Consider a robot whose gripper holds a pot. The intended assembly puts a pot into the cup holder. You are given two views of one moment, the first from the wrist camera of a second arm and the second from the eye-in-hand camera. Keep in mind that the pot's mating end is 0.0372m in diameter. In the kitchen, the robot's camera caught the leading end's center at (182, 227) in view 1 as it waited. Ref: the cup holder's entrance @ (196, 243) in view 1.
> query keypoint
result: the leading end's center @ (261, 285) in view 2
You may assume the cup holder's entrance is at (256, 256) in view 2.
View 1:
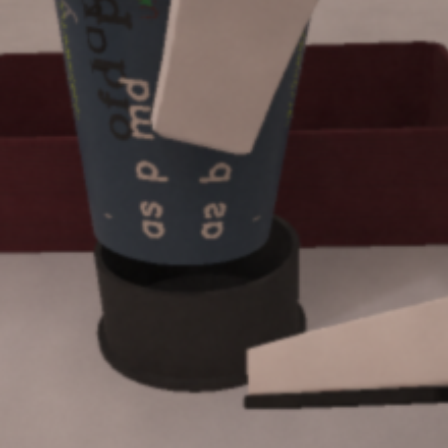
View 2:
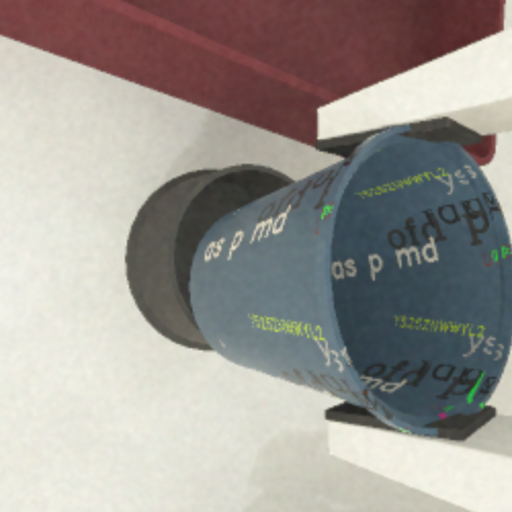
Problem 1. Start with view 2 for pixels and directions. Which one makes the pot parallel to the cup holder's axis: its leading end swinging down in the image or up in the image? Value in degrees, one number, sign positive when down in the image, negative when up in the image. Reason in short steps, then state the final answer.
Leading end at (261, 285)
30 mm back along its center line: (353, 280)
If it were straight, that would be at (343, 287)
The difference has a component of 7.5 px up in the image
At about 5.27 px/mm, that's 7.5 / 5.27 = 1.4 mm
Its tail end leans asin(1.4 / 30) = 3° that way, so its leading end points down in the image
=> -3

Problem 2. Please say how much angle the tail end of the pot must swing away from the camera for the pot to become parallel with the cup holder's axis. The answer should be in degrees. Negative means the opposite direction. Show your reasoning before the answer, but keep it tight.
If it were straight, the pot would be seen about 31° from end-on
It's seen about 36° from end-on
Its tail end leans 36 - 31 = 5° away from the camera, so its leading end points towards the camera
=> -5

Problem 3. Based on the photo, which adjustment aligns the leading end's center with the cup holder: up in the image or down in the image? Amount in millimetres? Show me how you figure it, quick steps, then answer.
Leading end at (261, 285), cup holder at (256, 256)
Gap along the axis ≈ 7.7 mm
Pushed straight in, it lands at (244, 285)
Its miss has a component of 28.7 px down in the image
Scale that way ≈ 4.08 px/mm
Offset = 28.7 / 4.08 = 7.0 mm
=> Up, 7.0 mm

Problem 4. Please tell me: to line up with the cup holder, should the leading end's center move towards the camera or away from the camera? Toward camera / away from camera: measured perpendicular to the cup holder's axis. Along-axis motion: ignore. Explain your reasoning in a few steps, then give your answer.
View 2: leading end at (261, 285), cup holder at (256, 256)
View 1: leading end at (182, 227), cup holder at (196, 243)
Let g be the gap along the axis, d the offset away from view 2's camera, and s the offset downward in view 2
s ≈ 7.0 mm
In view 2 it looks 0.6 mm out along the axis: 0.51 g + 0.86 d - 0.04 s = 0.6
In view 1 it looks 3.6 mm out along the axis: 0.89 g + 0.04 d - 0.45 s = 3.6
Solving: g = 7.7 mm, d = -3.6 mm
=> Away
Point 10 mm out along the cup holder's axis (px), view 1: (194, 202)
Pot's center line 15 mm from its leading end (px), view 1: (182, 158)
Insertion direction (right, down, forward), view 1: [0.04, 0.81, 0.58]
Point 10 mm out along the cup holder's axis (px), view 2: (278, 255)
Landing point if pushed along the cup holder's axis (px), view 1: (184, 259)

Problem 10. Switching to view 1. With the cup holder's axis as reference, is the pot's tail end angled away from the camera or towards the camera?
Away

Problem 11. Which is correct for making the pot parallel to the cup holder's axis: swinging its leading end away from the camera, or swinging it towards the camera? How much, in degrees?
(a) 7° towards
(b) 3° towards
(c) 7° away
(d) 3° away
d
